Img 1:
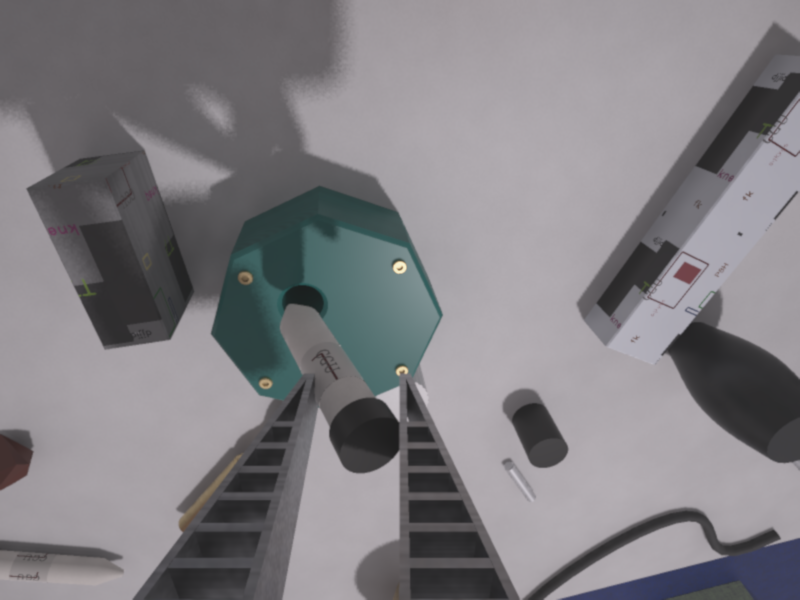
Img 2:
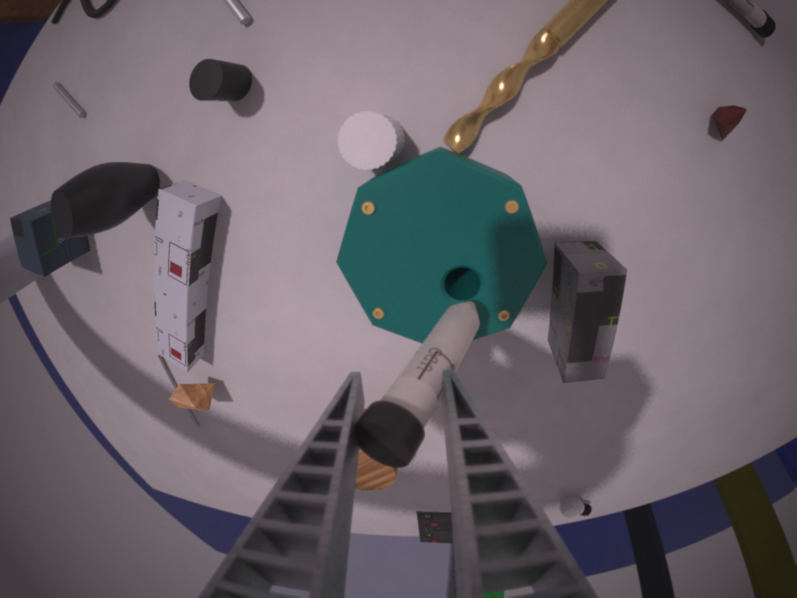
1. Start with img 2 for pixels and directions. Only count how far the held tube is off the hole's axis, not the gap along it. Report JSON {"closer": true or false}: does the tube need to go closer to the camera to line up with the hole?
{"closer": true}
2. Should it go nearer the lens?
Yes
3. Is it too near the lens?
No
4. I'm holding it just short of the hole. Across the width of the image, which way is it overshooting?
To the right.
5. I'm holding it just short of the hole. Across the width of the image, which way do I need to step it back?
To the left.
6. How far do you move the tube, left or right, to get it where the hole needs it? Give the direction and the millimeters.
2.6 mm left
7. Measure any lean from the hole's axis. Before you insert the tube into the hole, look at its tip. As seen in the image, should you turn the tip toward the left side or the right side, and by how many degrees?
The left side, 18.8 degrees
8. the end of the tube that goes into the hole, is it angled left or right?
right
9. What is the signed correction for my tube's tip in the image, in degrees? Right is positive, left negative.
-18.8°
